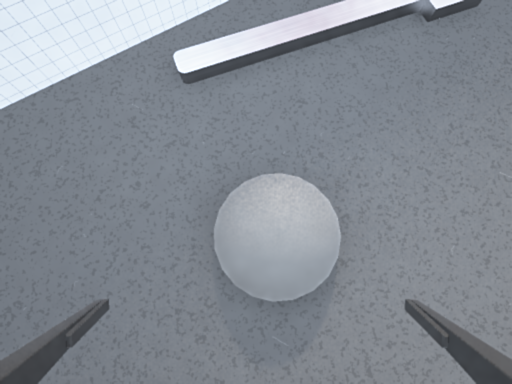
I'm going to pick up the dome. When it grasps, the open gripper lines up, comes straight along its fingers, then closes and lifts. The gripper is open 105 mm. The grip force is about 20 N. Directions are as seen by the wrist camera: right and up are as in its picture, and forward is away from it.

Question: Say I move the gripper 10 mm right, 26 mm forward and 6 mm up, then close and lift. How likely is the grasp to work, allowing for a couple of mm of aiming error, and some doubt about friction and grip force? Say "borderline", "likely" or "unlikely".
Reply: unlikely

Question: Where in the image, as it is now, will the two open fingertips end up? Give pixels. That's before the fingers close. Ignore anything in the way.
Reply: [162, 268] and [397, 268]

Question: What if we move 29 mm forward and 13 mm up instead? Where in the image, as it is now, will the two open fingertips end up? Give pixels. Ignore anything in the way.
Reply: [141, 252] and [372, 252]

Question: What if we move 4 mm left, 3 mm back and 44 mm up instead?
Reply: [93, 179] and [397, 179]
